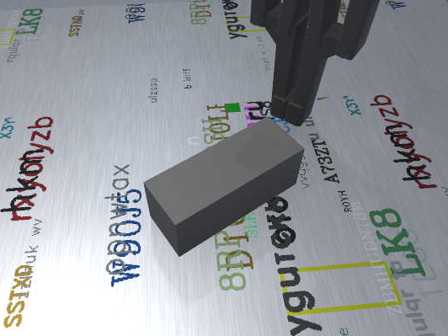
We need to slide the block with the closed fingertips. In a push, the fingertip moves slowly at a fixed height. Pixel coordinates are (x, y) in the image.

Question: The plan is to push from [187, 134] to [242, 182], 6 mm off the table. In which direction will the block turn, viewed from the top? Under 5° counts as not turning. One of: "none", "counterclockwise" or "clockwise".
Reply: clockwise
